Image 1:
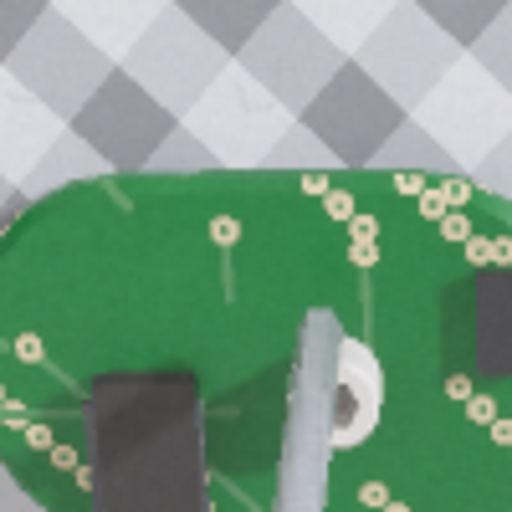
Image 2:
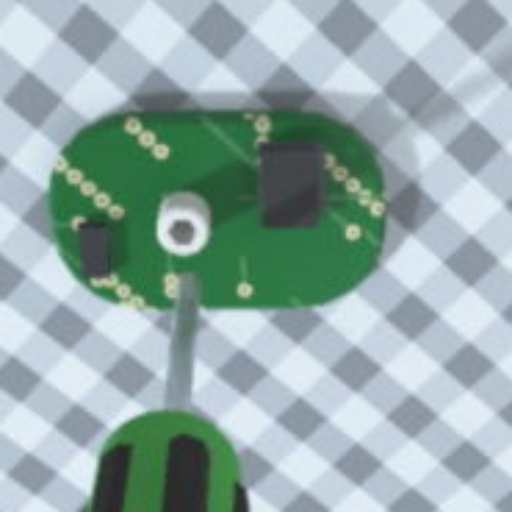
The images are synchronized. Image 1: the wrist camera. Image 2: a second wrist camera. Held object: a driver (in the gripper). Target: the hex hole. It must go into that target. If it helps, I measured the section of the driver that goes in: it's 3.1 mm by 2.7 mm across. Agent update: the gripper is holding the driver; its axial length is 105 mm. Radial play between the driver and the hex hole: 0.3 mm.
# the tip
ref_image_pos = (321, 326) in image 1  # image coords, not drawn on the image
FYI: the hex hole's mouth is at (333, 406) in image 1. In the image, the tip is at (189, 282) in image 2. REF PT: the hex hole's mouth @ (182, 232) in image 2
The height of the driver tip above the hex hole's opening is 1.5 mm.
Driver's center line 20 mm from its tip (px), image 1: (300, 491)
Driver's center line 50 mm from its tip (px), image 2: (173, 439)
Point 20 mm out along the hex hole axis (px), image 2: (172, 310)
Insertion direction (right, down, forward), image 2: [-0.01, -0.64, 0.77]
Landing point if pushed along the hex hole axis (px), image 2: (189, 277)
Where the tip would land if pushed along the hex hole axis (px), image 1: (321, 318)
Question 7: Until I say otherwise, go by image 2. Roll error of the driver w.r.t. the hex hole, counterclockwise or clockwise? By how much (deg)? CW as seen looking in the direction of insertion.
Hard to tell from this view: probably between 9° clockwise and 19° counterclockwise. I'd look again from closer, or from another side.
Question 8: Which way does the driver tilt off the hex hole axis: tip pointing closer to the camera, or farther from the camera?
Farther
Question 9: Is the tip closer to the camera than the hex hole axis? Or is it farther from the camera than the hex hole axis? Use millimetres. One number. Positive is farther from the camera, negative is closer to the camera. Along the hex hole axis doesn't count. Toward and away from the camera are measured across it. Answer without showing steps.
6
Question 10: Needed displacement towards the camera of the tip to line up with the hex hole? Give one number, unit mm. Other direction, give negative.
6
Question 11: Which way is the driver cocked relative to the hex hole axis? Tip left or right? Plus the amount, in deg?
0°
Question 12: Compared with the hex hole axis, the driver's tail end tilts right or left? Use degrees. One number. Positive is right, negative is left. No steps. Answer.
0
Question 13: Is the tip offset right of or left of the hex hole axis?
Right
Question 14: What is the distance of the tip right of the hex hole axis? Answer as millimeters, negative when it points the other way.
2
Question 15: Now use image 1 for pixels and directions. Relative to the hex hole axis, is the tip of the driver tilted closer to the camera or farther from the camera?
Closer
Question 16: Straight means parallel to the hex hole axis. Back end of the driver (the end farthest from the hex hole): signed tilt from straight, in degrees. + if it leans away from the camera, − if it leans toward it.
10°
